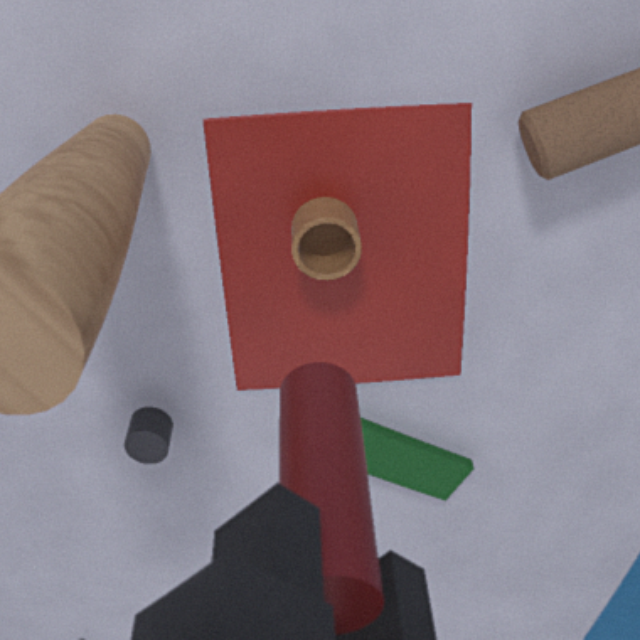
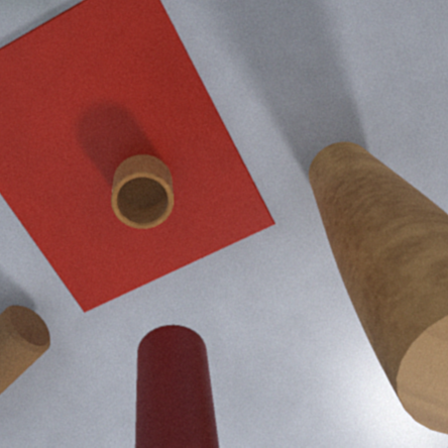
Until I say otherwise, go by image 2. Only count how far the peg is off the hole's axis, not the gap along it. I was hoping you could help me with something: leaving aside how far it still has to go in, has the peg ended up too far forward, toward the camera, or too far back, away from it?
back

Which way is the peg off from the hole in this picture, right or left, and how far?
Right, 8.1 mm

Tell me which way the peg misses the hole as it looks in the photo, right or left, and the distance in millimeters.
Right, 8.1 millimeters

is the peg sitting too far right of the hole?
yes
